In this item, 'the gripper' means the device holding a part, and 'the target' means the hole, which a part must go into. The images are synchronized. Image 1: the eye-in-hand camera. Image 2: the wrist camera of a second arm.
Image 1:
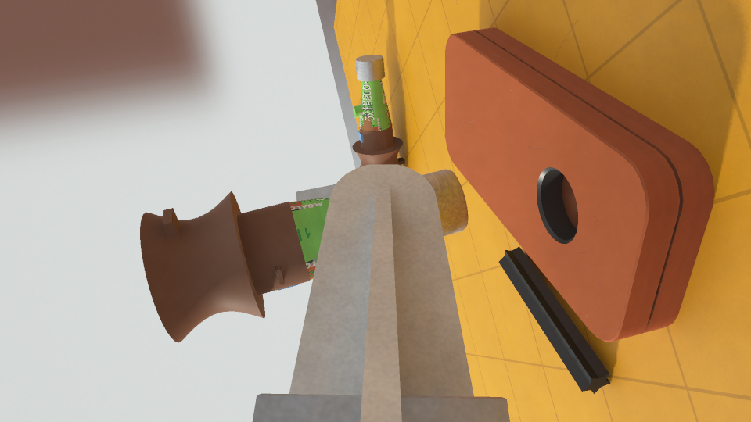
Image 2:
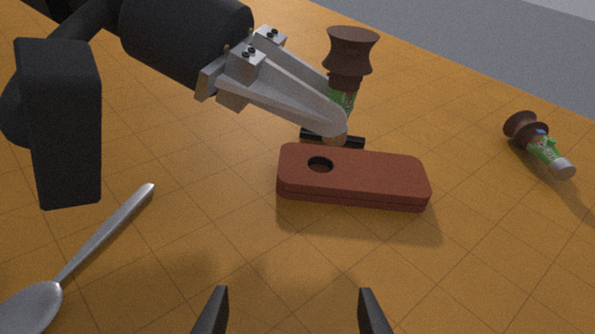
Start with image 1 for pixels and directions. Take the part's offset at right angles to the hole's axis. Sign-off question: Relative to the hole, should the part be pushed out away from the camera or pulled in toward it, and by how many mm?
In toward the camera, 1.5 mm
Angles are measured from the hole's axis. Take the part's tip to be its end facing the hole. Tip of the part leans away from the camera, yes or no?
No
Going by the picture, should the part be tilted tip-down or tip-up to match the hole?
tip-down
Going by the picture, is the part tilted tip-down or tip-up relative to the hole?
tip-up
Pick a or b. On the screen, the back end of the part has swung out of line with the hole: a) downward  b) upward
a
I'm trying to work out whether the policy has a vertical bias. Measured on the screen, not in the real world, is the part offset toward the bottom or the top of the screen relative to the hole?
Top
